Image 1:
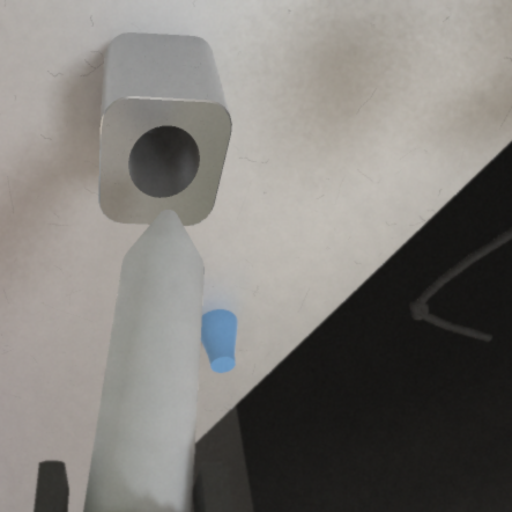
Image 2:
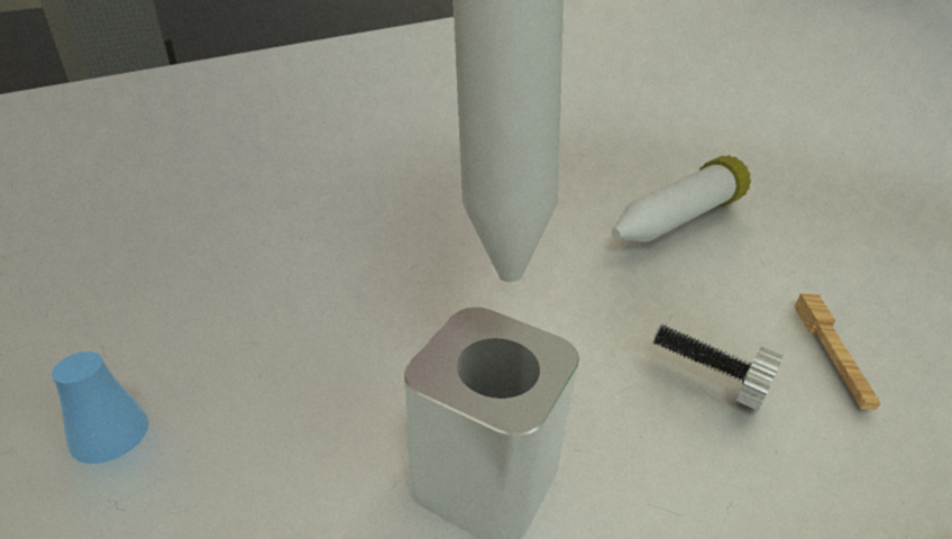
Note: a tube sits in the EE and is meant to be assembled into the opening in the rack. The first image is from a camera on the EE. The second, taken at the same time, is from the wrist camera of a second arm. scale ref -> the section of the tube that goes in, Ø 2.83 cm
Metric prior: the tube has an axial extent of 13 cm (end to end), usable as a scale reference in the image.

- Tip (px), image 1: (168,217)
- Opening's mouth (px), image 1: (163,163)
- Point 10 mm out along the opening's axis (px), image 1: (165,176)
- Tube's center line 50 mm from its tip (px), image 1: (156,328)
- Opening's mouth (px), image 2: (498,366)
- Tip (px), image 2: (510,276)
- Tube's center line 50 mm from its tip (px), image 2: (509,117)
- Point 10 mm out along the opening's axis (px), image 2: (500,345)
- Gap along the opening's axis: 39.8 mm
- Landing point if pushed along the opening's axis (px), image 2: (501,366)
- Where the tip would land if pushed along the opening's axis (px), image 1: (162,161)
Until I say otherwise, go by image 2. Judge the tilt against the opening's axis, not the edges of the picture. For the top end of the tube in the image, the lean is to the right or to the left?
left
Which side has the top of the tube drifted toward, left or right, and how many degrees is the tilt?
Left, 5°
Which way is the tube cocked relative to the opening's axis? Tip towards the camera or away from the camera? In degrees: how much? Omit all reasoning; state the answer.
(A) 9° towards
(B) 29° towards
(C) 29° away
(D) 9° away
A
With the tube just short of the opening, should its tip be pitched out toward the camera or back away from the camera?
Back away from the camera
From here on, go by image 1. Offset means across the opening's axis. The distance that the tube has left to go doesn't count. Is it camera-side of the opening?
Yes.
